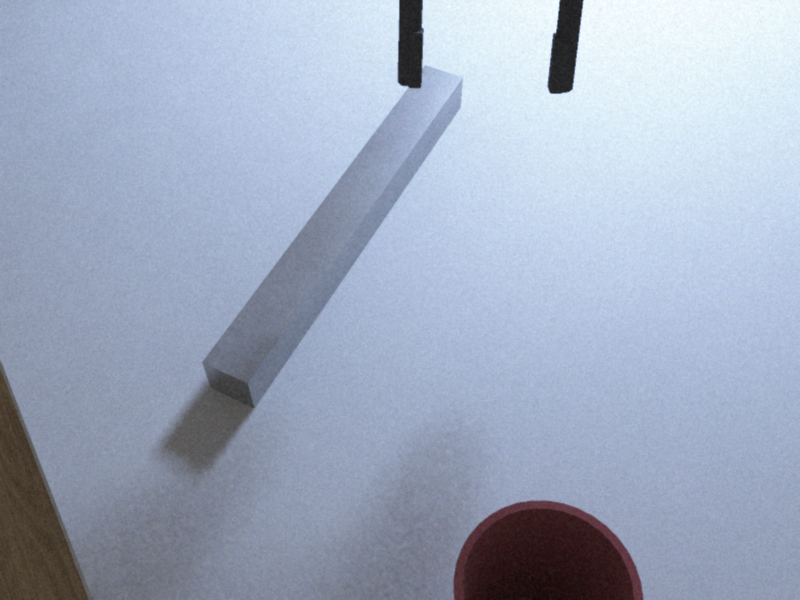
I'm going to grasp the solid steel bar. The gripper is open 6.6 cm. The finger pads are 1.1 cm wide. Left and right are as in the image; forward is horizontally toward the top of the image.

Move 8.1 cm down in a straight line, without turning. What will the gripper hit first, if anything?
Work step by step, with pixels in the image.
Path of the gripper's tip: [484, 87] to [474, 193]
Height above the table: 11.2 cm to 3.1 cm
Nothing is in the way.
Answer: Nothing
